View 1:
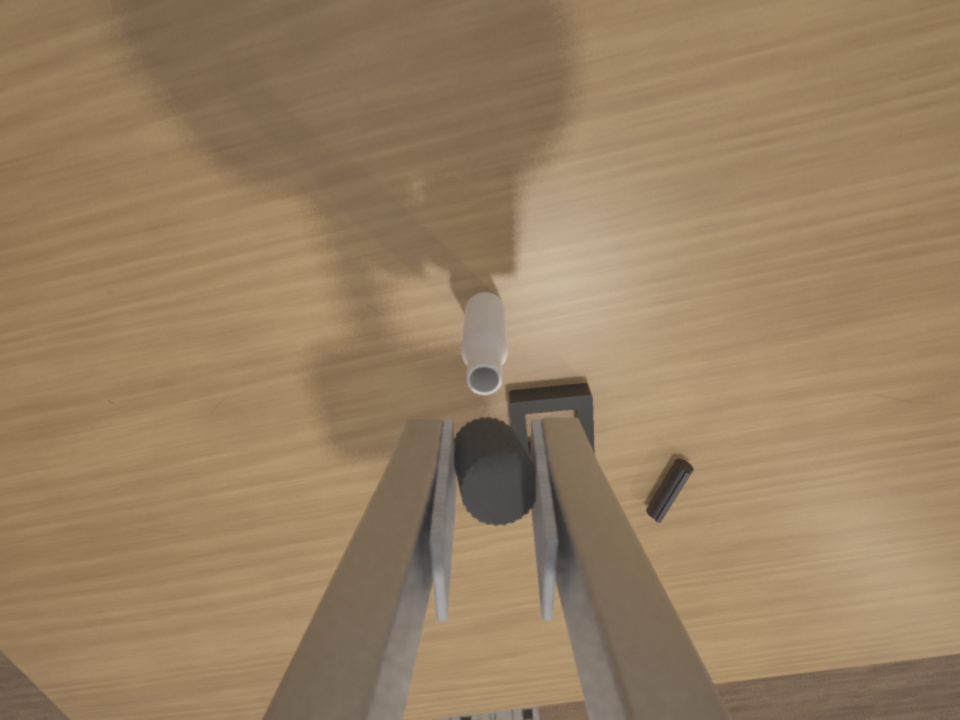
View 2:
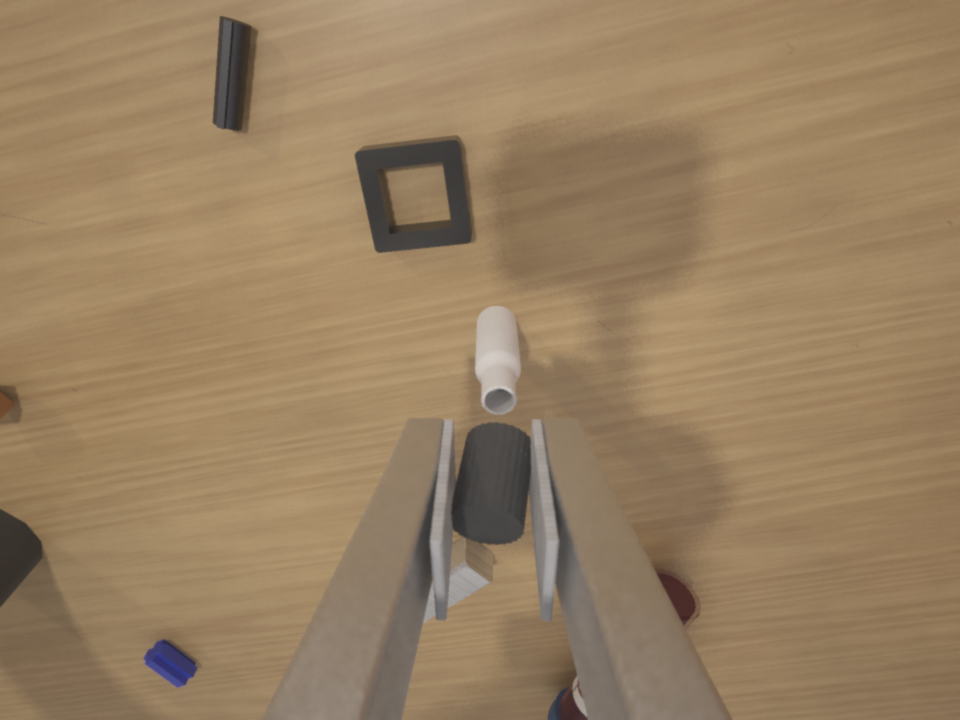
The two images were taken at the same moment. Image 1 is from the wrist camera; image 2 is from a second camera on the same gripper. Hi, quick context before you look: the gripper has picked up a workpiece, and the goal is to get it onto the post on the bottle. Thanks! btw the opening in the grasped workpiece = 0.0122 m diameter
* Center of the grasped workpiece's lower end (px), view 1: [485, 448]
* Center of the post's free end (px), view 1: [484, 379]
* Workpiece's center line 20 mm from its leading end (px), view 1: [498, 482]
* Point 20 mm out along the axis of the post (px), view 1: [483, 417]
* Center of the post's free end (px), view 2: [499, 400]
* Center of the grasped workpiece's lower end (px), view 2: [499, 443]
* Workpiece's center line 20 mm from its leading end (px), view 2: [487, 513]
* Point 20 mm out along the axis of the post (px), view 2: [500, 442]
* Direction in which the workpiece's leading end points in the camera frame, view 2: [0.16, -0.70, 0.70]
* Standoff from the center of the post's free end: 26.9 mm
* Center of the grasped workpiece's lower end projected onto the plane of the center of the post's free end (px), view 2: [498, 386]
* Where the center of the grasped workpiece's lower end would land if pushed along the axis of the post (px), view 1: [485, 394]
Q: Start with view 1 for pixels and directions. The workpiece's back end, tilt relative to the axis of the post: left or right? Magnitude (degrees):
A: Right, 8°
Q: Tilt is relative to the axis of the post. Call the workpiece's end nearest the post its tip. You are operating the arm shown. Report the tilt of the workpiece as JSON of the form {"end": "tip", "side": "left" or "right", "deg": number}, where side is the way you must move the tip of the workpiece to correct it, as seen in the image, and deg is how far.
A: {"end": "tip", "side": "right", "deg": 8}
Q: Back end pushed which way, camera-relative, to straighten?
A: Away from the camera.
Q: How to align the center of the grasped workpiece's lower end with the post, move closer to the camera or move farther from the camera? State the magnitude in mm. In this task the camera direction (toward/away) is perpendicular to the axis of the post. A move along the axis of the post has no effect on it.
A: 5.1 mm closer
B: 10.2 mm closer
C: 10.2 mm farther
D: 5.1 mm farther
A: A
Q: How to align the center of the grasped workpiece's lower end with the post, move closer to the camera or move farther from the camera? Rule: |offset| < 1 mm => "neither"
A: Closer
